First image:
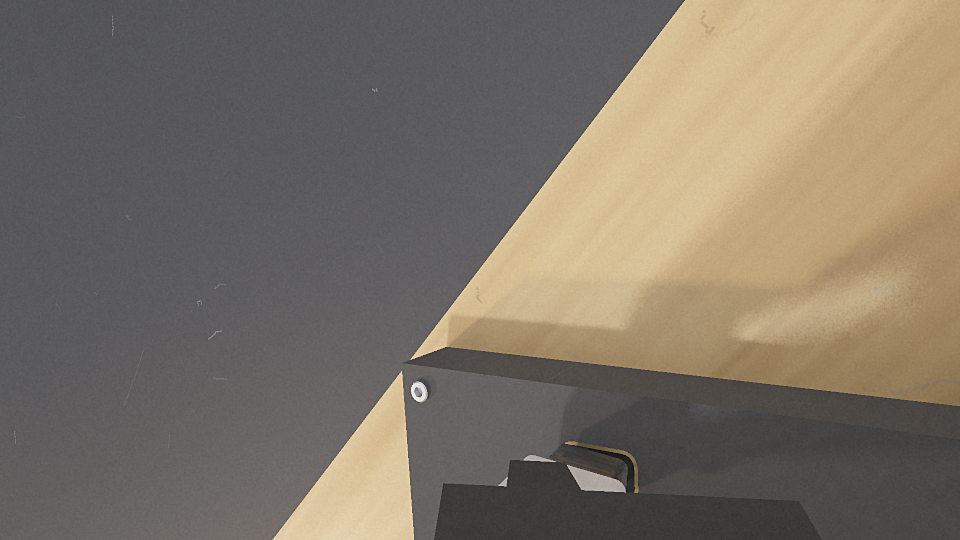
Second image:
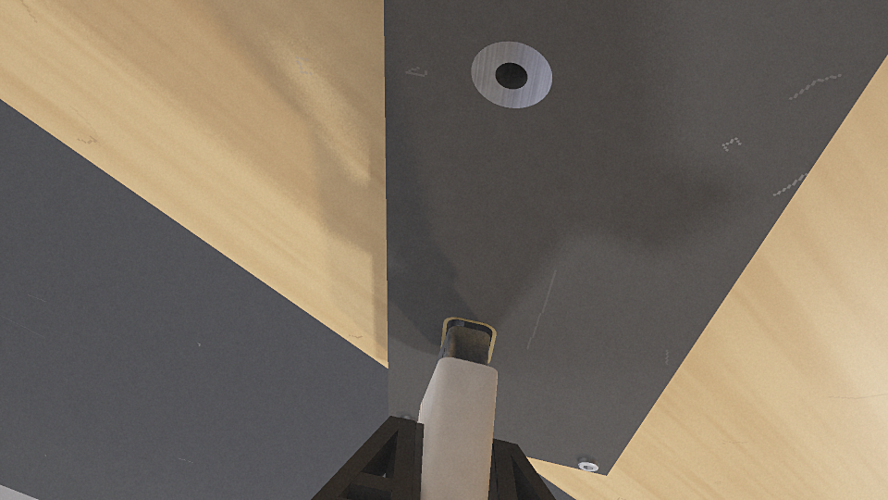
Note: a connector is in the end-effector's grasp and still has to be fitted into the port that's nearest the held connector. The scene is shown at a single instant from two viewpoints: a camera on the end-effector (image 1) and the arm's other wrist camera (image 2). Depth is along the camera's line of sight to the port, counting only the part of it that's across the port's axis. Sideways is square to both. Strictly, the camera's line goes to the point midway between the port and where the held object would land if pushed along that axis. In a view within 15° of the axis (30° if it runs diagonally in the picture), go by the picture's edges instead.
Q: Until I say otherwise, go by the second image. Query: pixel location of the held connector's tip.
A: (462, 348)
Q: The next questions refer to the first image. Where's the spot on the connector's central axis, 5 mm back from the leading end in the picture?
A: (581, 482)
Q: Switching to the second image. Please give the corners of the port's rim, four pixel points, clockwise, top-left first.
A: (447, 316), (494, 327), (485, 365), (443, 355)
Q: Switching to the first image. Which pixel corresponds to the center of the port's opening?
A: (598, 471)
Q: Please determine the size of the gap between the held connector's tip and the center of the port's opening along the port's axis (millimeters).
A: 1.2 mm
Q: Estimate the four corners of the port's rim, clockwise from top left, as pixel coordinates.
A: (563, 442), (633, 456), (635, 501), (564, 485)
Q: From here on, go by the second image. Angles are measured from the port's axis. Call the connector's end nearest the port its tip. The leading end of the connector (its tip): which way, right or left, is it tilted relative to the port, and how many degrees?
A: Left, 5°
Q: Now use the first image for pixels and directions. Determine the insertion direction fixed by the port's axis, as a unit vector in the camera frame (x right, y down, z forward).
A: [0.58, -0.15, 0.80]
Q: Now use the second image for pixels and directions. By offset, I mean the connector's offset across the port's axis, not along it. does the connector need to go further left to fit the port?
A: no
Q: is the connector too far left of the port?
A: yes
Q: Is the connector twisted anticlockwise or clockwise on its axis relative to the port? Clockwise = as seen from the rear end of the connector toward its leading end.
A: clockwise
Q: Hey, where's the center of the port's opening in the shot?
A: (467, 342)
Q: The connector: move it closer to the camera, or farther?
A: Closer
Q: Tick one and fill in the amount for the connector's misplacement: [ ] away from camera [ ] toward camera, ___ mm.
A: Away from camera, 0.9 mm
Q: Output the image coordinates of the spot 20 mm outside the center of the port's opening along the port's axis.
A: (444, 439)
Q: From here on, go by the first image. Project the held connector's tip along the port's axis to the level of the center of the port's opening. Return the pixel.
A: (594, 467)
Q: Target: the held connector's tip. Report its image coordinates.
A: (591, 469)
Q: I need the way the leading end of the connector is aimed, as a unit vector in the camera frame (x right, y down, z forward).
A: [0.47, -0.25, 0.85]
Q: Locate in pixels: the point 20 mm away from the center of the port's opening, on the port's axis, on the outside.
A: (543, 513)
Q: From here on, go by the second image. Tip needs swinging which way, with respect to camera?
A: Toward the camera.
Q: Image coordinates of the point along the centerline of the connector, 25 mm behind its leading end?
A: (447, 470)
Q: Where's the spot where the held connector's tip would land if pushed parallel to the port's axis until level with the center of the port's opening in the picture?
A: (463, 343)
